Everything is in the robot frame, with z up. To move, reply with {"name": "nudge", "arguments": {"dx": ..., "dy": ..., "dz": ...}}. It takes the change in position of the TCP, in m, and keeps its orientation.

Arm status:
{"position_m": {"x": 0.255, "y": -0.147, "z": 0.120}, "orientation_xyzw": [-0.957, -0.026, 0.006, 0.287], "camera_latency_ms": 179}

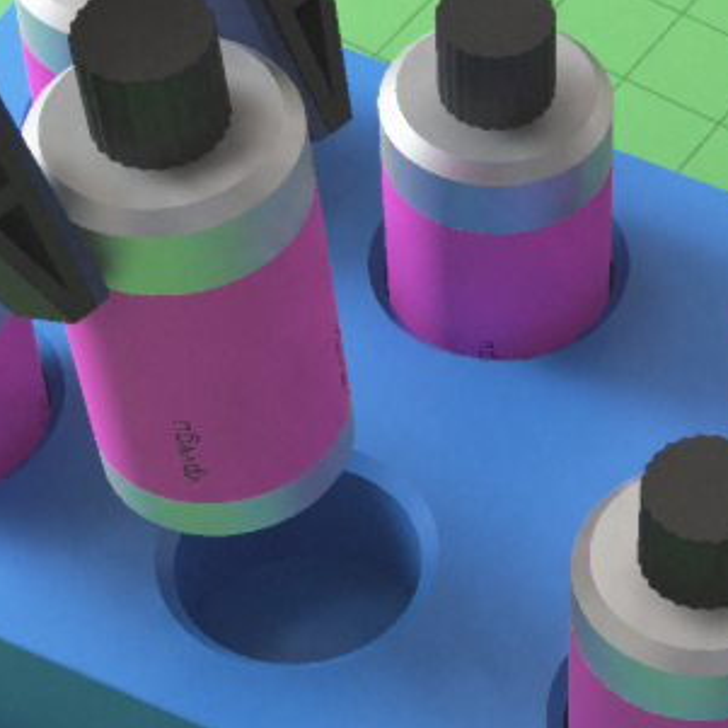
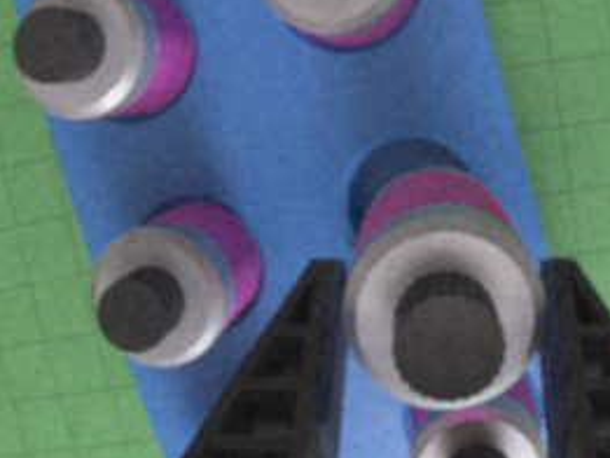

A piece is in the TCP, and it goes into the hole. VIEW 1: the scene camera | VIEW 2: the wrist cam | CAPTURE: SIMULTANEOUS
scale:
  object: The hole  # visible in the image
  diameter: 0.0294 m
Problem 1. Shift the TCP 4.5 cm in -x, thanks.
{"name": "nudge", "arguments": {"dx": -0.045, "dy": 0.000, "dz": 0.000}}
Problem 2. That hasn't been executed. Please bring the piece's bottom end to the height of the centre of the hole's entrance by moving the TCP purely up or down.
{"name": "nudge", "arguments": {"dx": 0.000, "dy": 0.000, "dz": -0.022}}
